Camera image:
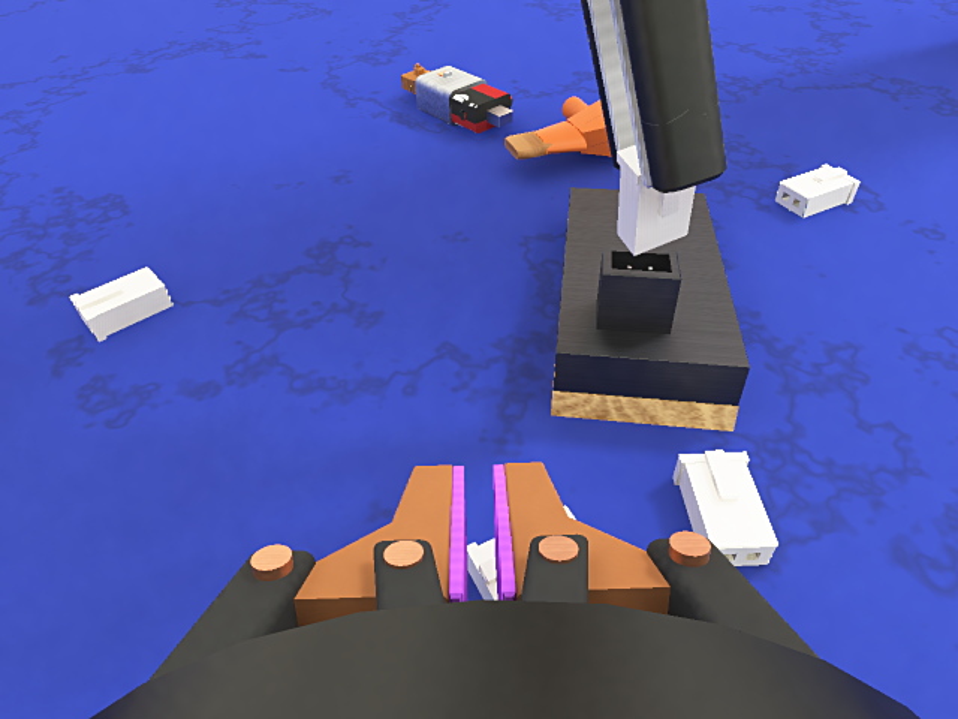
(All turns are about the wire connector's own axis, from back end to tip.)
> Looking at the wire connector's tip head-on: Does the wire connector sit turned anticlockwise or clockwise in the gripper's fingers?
Clockwise
